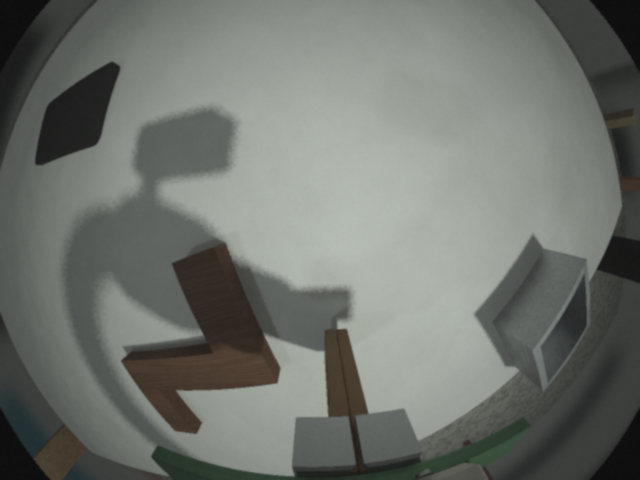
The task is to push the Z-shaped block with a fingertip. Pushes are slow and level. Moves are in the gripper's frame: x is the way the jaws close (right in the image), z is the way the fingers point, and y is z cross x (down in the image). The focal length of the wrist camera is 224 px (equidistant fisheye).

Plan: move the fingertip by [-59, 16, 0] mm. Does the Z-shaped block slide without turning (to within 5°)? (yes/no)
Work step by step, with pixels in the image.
The push goes from [335, 345] to [238, 363].
In the image, it goes mostly left.
The center of mass is at [186, 369].
The push's line passes through the center of mass.
Pushing left, through the center of mass, slides it with almost no turn.
Answer: yes
